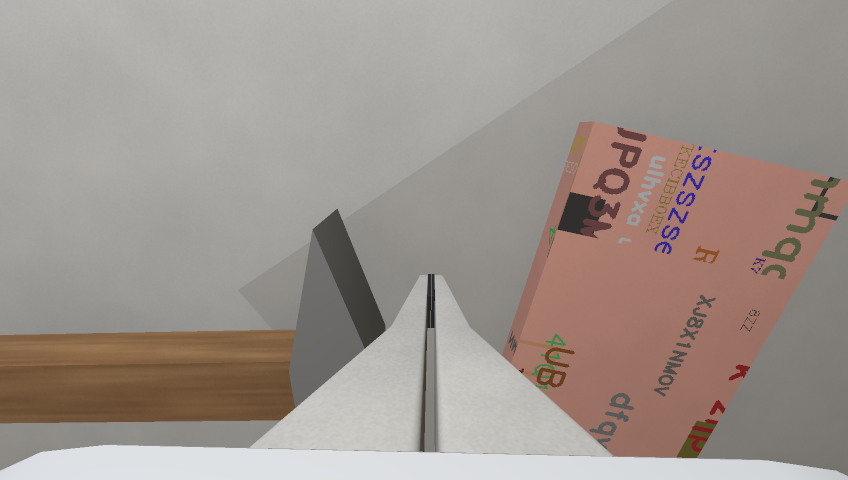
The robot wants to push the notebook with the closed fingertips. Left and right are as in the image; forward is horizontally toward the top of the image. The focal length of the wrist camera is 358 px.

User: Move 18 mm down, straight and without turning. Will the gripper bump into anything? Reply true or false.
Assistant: true

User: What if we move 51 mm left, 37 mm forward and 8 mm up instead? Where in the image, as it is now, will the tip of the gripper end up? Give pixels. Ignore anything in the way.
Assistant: (293, 203)

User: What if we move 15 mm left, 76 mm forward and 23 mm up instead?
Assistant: (379, 84)

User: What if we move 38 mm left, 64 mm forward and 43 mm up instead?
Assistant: (279, 126)

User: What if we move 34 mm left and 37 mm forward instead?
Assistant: (344, 201)

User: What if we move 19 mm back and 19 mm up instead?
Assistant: (430, 356)
